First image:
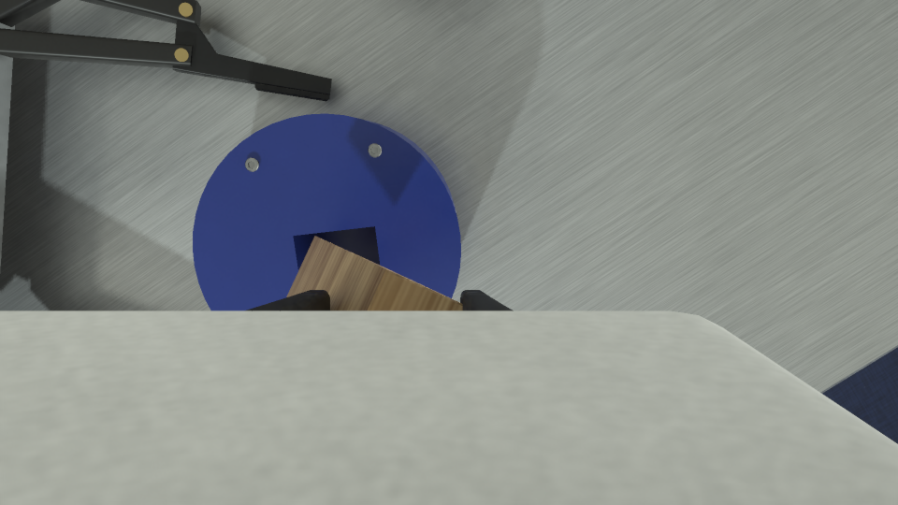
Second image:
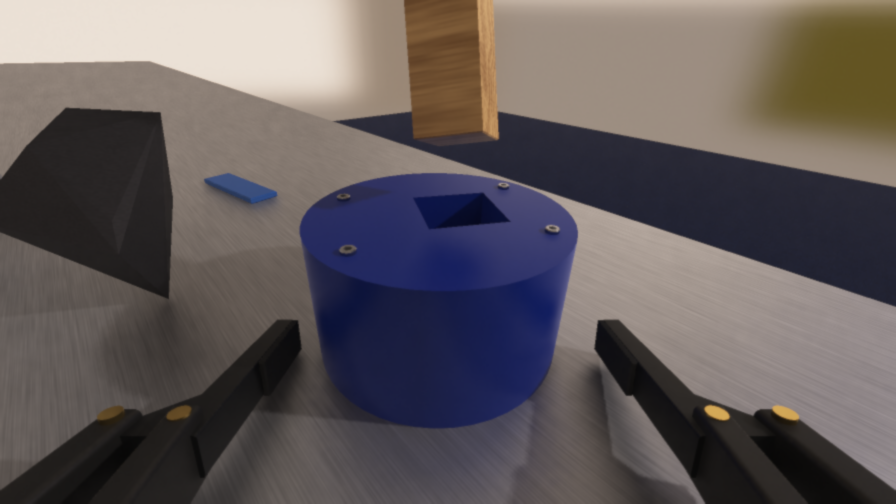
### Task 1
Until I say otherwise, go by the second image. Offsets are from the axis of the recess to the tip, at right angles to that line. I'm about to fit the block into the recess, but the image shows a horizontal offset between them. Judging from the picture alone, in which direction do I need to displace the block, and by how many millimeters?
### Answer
Right, 1.0 mm.
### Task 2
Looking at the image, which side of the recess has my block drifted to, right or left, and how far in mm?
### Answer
Left, 1.0 mm
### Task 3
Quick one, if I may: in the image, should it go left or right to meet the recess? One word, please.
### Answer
right
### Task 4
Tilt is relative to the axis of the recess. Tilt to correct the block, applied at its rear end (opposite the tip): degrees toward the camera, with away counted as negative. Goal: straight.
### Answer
21°
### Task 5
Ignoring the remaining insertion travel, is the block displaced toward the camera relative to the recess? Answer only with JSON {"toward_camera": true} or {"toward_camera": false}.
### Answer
{"toward_camera": false}
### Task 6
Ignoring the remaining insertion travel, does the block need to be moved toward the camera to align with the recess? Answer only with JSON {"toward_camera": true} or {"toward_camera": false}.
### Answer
{"toward_camera": true}
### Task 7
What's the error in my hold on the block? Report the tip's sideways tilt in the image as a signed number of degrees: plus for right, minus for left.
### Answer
5°
